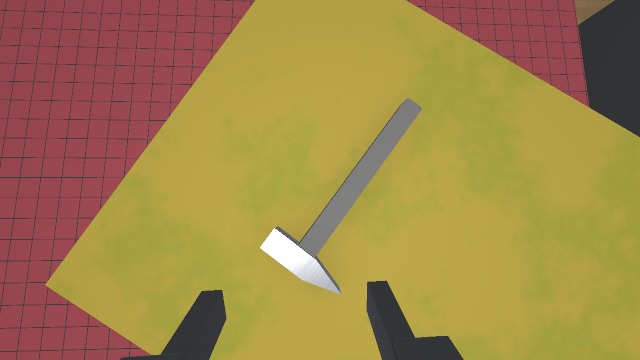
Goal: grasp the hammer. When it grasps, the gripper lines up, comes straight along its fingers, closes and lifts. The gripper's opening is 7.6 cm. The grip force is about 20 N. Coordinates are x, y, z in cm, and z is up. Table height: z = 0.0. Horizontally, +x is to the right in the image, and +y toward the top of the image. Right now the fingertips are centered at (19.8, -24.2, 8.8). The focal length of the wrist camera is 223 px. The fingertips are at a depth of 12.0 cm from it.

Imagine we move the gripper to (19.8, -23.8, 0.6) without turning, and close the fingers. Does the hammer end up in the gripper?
Yes.
